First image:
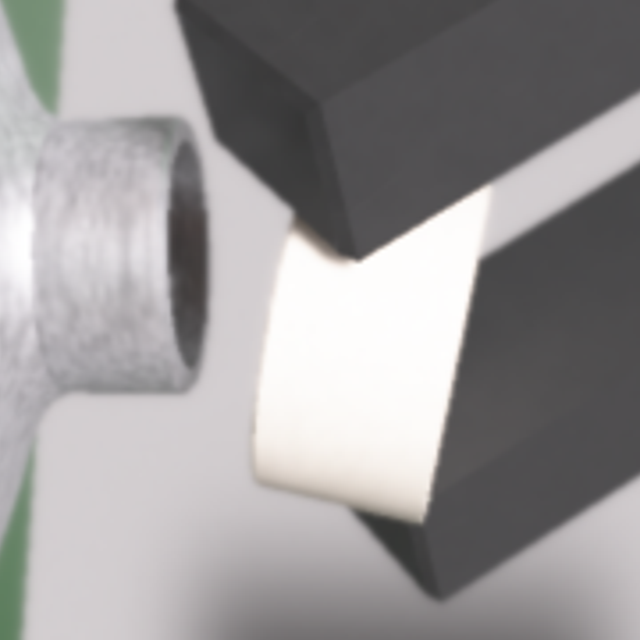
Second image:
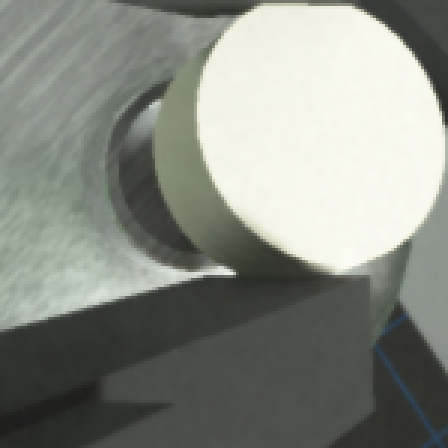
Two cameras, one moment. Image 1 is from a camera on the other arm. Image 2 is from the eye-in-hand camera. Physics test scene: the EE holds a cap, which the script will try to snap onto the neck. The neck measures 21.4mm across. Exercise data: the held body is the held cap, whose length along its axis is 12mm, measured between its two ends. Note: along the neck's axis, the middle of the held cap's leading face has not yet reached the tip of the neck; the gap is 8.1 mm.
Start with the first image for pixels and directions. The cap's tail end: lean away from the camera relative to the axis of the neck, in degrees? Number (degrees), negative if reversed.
-0.4

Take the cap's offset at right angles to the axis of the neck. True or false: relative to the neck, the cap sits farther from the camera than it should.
False

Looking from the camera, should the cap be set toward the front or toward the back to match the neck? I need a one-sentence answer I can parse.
It should be set toward the back.

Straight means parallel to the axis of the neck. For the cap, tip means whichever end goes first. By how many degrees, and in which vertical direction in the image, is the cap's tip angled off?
12.0° up

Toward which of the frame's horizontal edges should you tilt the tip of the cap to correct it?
Toward the bottom edge

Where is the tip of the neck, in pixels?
(189, 254)

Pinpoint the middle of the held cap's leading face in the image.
(292, 310)

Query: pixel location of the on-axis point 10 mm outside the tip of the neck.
(322, 251)

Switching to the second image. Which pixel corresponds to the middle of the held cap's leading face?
(273, 157)

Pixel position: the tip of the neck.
(201, 170)

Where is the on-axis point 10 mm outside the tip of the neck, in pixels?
(225, 161)

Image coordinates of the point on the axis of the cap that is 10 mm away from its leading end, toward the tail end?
(317, 132)

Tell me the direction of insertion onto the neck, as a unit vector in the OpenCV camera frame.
[-0.28, 0.11, 0.95]

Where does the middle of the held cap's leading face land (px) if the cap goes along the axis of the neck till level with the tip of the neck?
(251, 165)

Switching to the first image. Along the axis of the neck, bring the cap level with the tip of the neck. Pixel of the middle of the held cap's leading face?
(181, 311)
